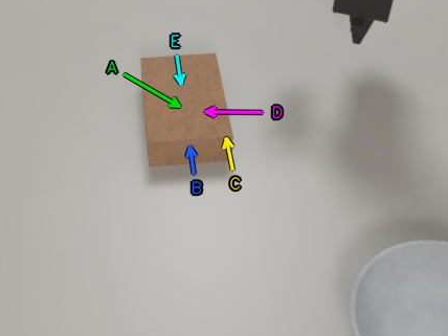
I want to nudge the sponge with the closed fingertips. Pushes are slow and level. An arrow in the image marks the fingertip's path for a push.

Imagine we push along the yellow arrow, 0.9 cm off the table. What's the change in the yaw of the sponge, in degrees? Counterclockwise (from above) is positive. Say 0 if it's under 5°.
11
